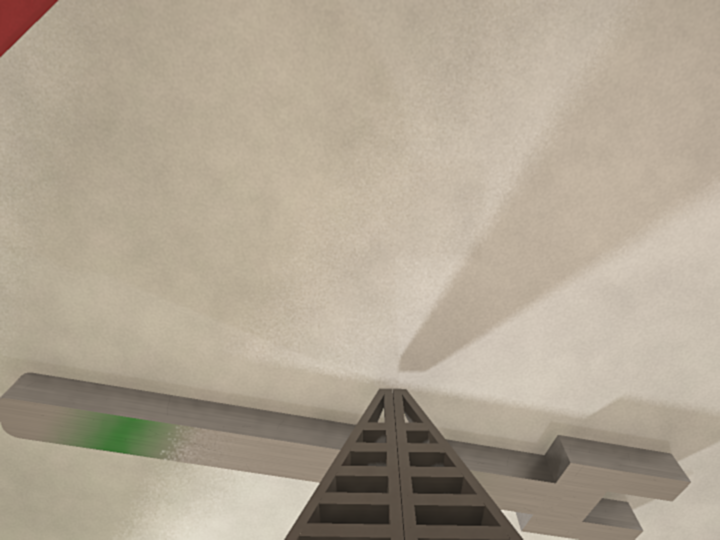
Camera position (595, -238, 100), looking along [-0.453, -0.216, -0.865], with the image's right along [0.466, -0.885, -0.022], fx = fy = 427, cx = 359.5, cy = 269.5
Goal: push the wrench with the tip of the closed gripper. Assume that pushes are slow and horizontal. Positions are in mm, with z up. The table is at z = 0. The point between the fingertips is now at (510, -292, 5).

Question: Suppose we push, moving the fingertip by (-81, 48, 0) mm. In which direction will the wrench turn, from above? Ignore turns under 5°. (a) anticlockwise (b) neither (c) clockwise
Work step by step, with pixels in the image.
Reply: The push goes from (392, 394) to (172, 485).
In the image, it goes mostly left.
The center of mass is at (379, 460).
The push's line passes above the center of mass.
Pushing left, above the center of mass, turns it counterclockwise.
Answer: a
